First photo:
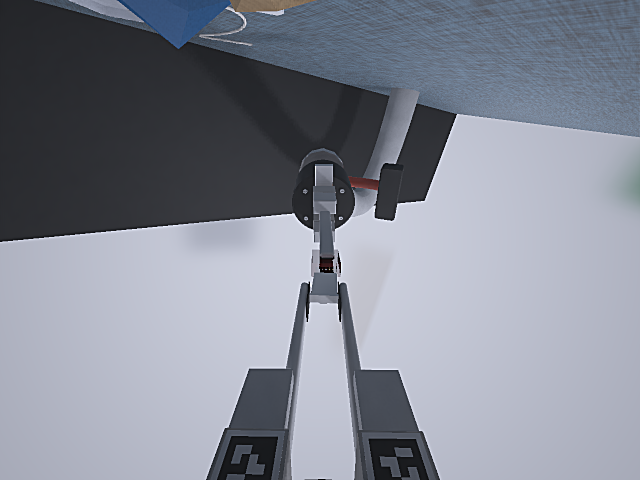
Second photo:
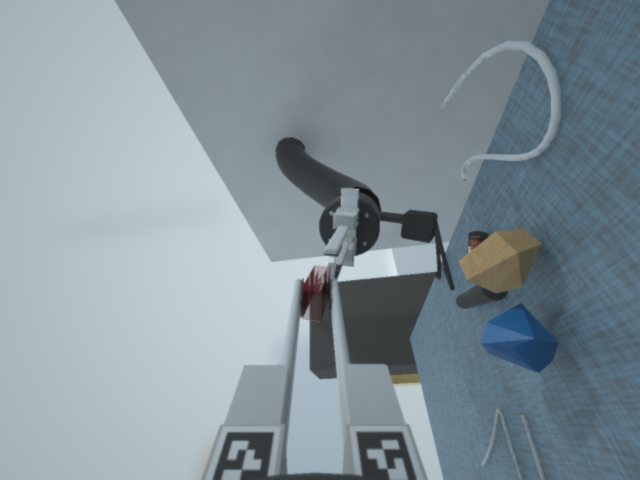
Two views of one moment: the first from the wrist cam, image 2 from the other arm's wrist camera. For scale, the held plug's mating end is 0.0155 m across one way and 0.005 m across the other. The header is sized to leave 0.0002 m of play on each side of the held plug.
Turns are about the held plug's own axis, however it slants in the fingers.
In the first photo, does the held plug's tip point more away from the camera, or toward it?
away
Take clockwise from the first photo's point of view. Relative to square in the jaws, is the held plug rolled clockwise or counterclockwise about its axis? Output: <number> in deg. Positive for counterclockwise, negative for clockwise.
0
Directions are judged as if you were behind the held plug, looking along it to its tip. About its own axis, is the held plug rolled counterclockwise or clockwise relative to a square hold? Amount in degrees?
0 degrees
